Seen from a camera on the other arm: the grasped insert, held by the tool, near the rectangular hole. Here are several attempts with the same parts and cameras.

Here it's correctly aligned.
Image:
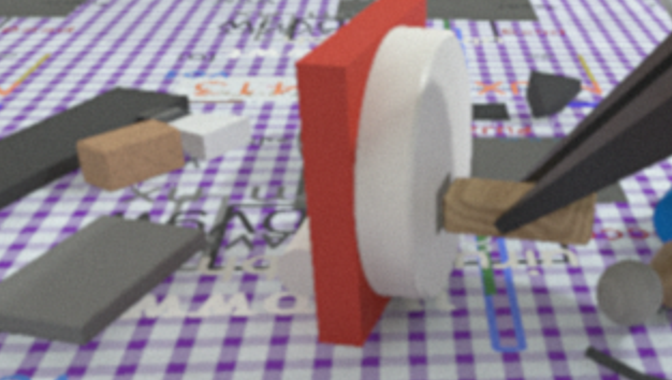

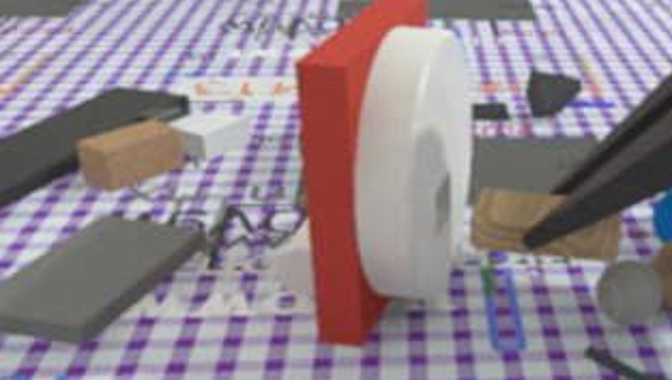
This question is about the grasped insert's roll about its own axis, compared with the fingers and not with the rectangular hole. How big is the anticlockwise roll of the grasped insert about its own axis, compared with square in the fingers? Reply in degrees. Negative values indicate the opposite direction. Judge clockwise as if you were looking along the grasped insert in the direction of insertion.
8.1
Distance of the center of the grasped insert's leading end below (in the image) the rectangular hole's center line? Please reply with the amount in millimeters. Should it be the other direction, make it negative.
3.3
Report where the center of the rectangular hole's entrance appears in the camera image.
(443, 203)

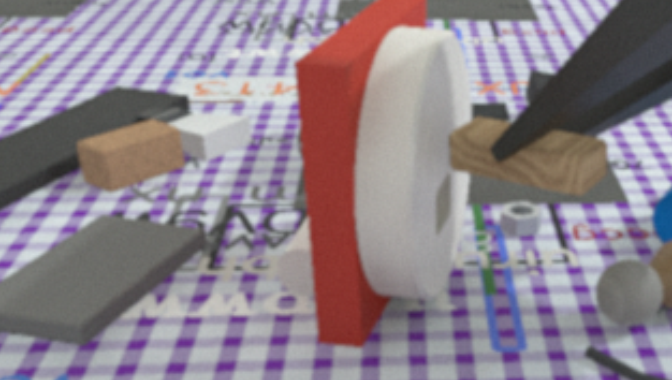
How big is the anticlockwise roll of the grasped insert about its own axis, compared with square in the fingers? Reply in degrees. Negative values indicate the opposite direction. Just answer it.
21.8
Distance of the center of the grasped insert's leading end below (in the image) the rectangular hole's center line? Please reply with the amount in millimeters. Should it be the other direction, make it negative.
-17.6
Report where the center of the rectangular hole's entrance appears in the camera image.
(443, 203)

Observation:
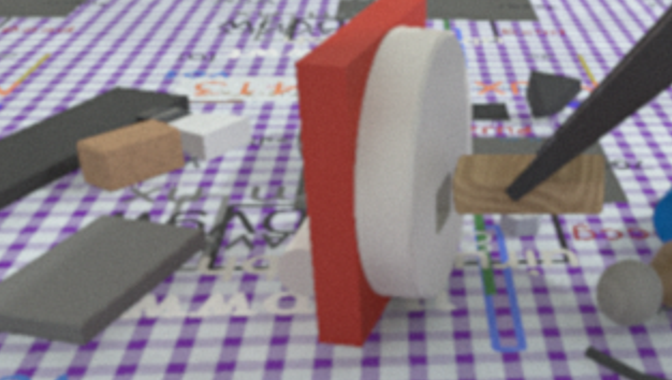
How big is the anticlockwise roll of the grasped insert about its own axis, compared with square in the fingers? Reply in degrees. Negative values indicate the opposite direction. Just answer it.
19.1
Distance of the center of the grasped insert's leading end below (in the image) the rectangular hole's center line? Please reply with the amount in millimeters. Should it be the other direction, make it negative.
-5.9
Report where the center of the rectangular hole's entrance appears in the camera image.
(443, 203)

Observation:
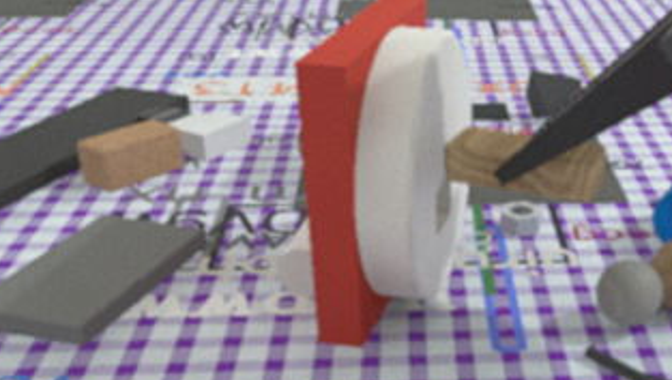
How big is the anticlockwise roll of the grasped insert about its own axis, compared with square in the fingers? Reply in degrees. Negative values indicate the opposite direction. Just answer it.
0.0
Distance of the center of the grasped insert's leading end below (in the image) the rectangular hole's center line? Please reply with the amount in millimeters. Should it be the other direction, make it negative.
-14.3
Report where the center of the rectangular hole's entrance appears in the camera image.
(443, 203)

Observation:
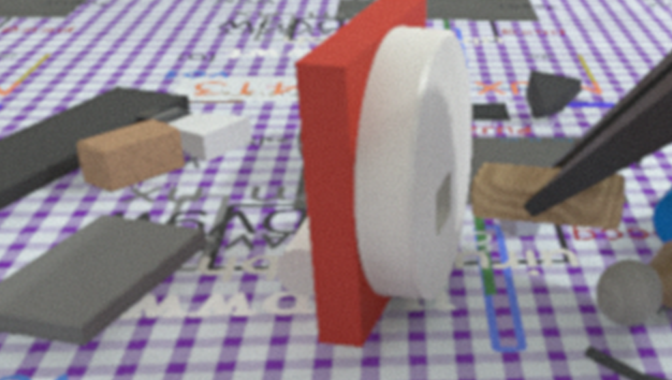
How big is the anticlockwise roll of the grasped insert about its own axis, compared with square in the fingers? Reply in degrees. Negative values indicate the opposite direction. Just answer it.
2.0
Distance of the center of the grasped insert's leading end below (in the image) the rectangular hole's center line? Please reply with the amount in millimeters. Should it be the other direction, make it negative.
-4.9
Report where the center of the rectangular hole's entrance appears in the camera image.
(443, 203)

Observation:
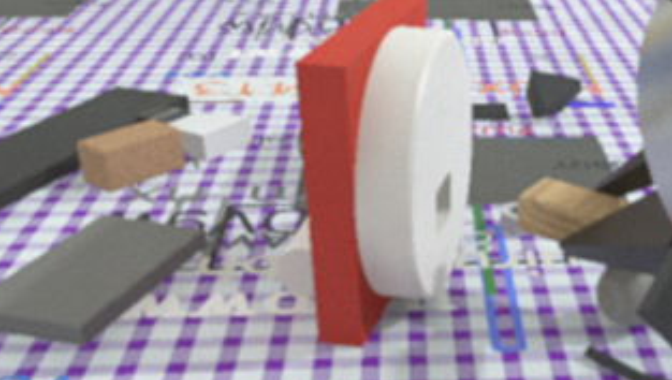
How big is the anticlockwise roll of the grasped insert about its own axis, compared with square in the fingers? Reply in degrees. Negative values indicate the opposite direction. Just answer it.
-25.8
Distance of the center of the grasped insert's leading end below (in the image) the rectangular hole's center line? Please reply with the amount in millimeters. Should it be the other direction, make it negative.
-2.5
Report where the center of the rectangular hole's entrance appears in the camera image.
(443, 203)

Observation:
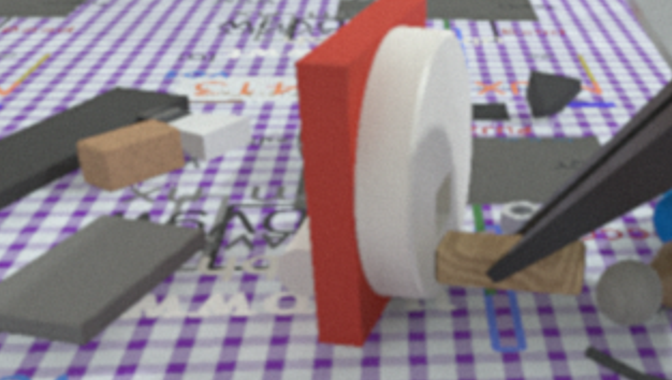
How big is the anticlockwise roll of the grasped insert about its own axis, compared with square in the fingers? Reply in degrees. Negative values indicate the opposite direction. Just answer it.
2.1
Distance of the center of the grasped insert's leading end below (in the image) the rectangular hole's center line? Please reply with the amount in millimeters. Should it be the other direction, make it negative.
15.0
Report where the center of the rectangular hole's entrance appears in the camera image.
(443, 203)
